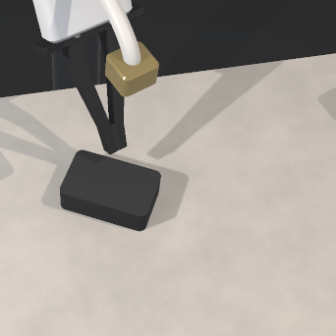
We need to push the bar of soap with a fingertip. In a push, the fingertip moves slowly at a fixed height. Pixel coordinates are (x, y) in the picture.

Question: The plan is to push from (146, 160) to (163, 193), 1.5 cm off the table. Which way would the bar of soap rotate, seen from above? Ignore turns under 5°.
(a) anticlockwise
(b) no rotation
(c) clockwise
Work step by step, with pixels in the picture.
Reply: In the picture, it goes mostly down.
The center of mass is at (110, 189).
The push's line passes right of the center of mass.
Pushing down, right of the center of mass, turns it clockwise.
Answer: c
